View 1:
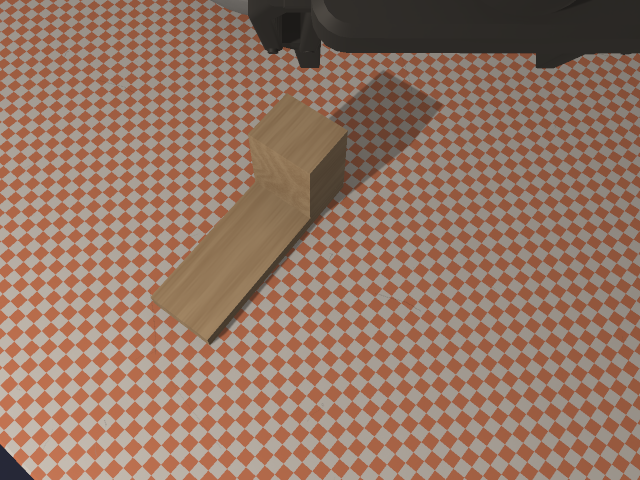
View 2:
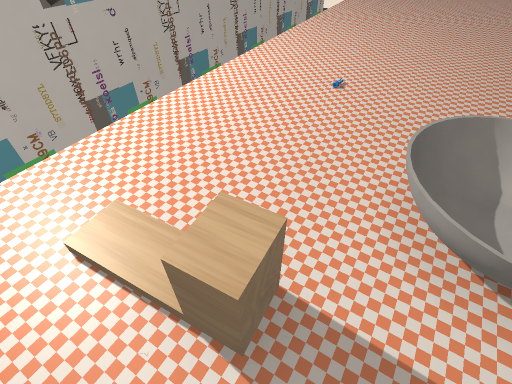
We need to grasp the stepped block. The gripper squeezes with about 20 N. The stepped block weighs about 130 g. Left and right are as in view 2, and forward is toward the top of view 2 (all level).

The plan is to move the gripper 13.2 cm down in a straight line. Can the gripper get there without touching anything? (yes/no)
no
